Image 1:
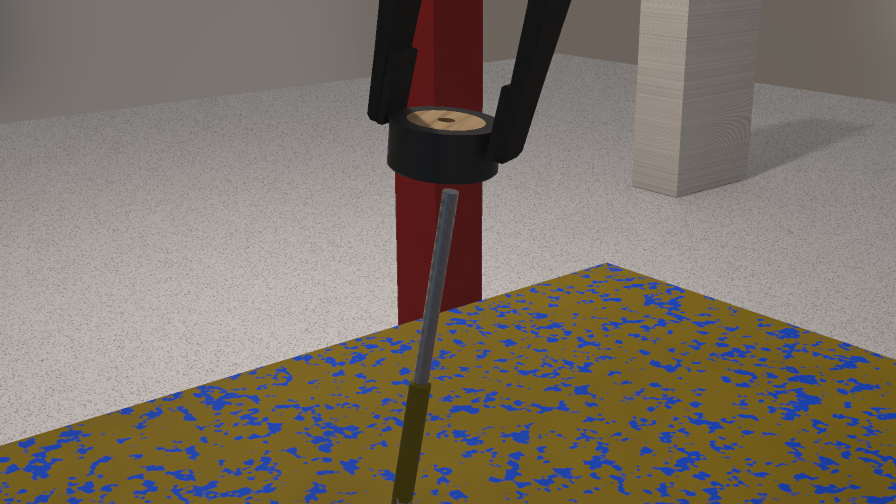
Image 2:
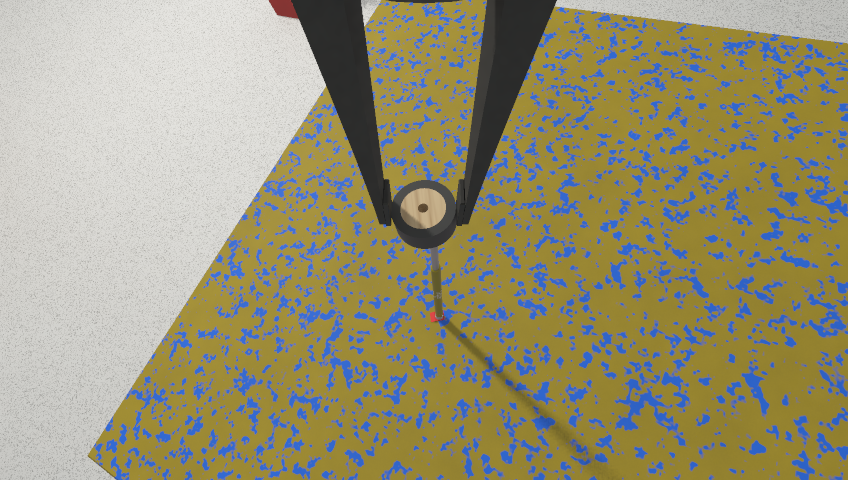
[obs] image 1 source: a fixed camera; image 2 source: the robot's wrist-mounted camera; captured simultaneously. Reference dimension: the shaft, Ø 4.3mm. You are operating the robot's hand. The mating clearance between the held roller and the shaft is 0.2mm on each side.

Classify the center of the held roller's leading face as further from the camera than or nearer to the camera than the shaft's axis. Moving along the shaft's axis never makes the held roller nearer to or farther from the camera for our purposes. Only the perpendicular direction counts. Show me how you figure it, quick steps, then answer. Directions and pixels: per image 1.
Image 1: leading end at [442, 168], shaft at [450, 191]
Image 2: leading end at [426, 221], shaft at [432, 223]
Let g be the gap along the axis, d the offset away from image 1's camera, and s the offset to the right in image 1
s ≈ -3.1 mm
In image 1 it looks 5.5 mm out along the axis: 0.95 g + 0.31 d = 5.5
In image 2 it looks 1.1 mm out along the axis: 0.47 g + 0.83 d + 0.29 s = 1.1
Solving: g = 6.1 mm, d = -1.1 mm
Answer: Nearer
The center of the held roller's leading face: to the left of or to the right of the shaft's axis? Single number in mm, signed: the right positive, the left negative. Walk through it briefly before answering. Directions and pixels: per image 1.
Leading end at [442, 168], shaft at [450, 191]
Gap along the axis ≈ 6.1 mm
Pushed straight on, it lands at [438, 190]
Its miss has a component of 11.9 px to the left
Scale that way ≈ 3.81 px/mm
Offset = 11.9 / 3.81 = 3.1 mm
Answer: -3.1
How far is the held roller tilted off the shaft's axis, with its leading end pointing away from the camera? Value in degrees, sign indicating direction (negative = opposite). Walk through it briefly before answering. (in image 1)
If it were straight, the held roller would be seen about 73° from end-on
It's seen about 73° from end-on
Its back end leans 73 - 73 = 0°
Answer: 0
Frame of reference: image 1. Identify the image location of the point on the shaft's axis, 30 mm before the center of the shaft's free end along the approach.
[468, 79]
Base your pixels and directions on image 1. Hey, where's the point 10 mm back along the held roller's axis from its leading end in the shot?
[445, 131]
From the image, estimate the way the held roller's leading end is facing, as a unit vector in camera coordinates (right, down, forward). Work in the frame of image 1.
[-0.08, 0.93, 0.36]
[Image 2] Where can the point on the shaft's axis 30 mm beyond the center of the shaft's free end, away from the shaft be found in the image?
[429, 189]
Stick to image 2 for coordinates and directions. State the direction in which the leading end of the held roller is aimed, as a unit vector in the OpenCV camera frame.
[0.12, 0.41, 0.91]
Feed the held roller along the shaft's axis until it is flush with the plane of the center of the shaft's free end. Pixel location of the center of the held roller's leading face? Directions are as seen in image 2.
[426, 227]
